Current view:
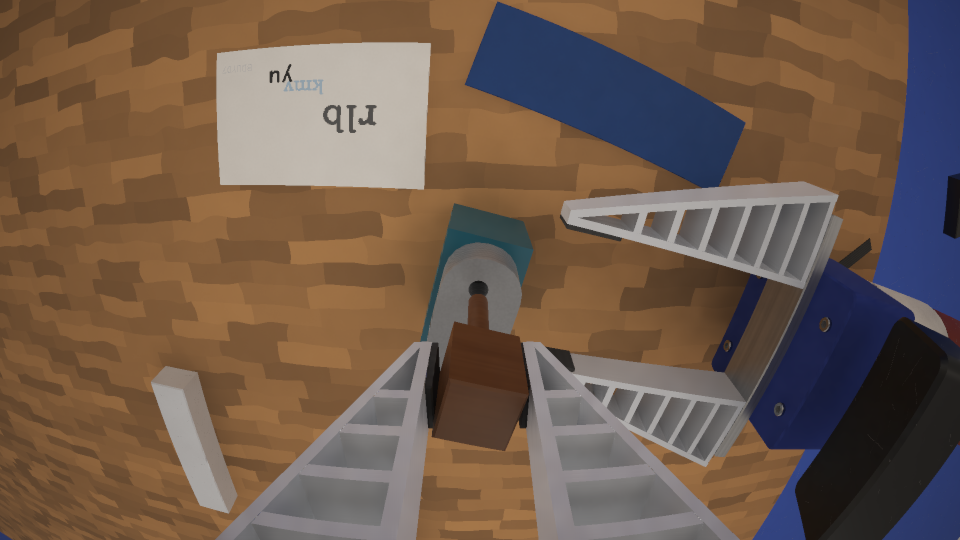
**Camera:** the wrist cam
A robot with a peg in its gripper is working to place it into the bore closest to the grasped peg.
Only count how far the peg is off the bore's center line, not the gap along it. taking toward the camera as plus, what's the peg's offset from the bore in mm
-2 mm
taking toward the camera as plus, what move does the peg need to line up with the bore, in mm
+2 mm
